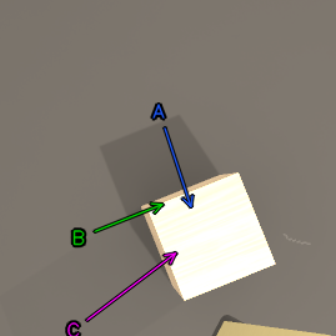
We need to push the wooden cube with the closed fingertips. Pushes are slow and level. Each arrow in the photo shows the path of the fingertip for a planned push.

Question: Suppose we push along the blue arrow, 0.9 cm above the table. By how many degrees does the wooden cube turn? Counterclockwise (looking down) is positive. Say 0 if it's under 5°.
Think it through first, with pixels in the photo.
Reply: The push goes from (164, 127) to (190, 206).
In the photo, it goes mostly down.
The center of mass is at (203, 233).
The push's line passes through the center of mass.
Pushing down, through the center of mass, slides it with almost no turn.
Answer: 0
